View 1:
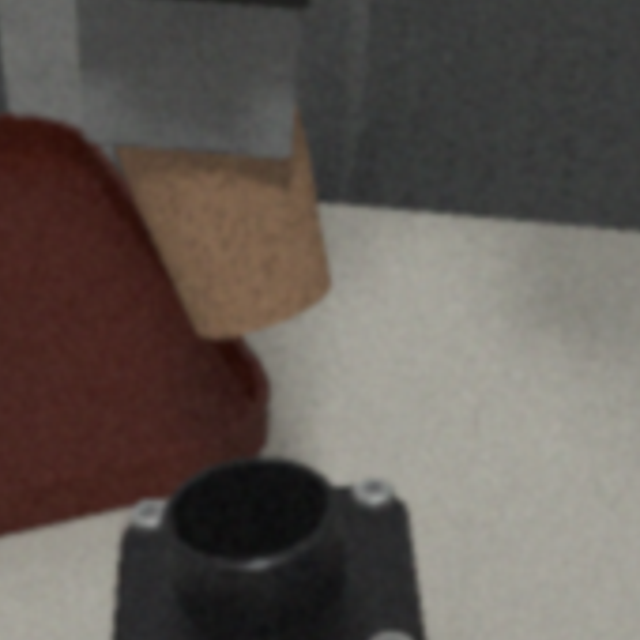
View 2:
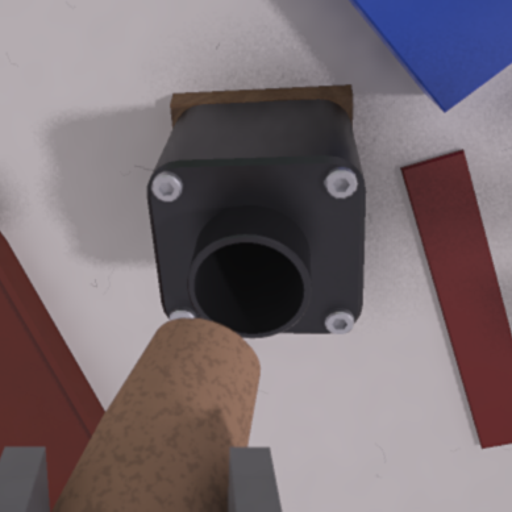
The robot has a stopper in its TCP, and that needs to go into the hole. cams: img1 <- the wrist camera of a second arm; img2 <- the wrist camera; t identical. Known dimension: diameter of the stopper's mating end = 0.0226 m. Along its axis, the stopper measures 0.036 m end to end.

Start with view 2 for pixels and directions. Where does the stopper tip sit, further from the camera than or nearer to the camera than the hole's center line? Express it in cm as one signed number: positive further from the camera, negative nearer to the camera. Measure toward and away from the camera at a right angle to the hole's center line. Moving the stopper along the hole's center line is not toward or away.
-0.46
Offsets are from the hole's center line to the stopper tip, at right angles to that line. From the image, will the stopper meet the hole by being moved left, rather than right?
No
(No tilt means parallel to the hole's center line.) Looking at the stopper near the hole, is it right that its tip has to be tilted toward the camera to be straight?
No
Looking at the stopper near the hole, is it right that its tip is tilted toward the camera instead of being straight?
Yes
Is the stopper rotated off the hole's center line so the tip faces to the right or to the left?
right
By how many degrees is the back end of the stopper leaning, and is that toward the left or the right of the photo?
10°, toward the left.
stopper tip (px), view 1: (263, 306)
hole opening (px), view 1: (249, 508)
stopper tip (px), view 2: (206, 357)
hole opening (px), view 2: (248, 289)
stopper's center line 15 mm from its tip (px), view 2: (176, 433)
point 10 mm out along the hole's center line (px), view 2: (245, 318)
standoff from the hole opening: 2.84 cm
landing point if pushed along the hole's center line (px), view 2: (222, 267)
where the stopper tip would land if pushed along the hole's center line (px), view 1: (286, 483)
